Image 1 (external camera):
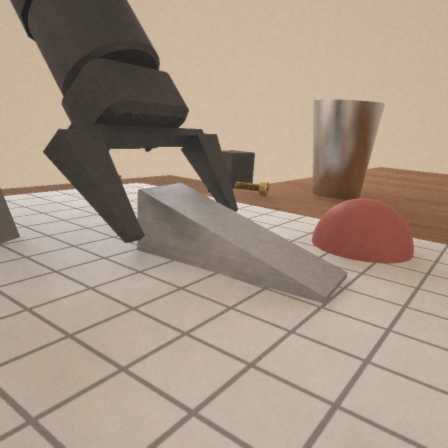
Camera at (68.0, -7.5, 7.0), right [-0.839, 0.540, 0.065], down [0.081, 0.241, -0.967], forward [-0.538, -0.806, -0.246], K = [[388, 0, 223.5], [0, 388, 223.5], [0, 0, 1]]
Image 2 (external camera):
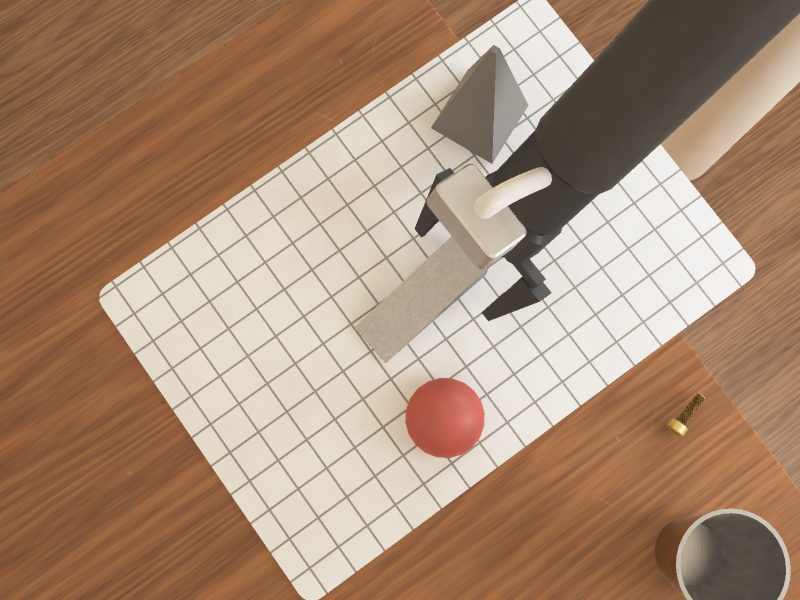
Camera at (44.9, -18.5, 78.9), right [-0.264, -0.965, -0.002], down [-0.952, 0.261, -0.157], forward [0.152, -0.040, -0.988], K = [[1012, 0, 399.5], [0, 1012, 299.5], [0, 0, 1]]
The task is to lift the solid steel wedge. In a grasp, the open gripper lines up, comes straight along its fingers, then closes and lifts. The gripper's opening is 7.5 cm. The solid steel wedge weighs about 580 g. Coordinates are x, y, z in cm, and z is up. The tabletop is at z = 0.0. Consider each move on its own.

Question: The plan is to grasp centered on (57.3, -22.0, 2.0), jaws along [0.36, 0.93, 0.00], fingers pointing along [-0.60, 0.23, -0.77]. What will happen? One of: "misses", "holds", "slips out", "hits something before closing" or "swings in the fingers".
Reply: hits something before closing

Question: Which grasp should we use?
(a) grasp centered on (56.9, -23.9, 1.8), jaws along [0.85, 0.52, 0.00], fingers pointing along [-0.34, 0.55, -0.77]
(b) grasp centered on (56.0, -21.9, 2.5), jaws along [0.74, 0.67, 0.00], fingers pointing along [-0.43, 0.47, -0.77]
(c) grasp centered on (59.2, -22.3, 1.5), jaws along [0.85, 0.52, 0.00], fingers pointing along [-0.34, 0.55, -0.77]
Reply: (a)

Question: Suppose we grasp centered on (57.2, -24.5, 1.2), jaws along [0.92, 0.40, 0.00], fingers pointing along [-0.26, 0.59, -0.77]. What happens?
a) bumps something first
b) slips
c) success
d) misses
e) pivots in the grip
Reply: c
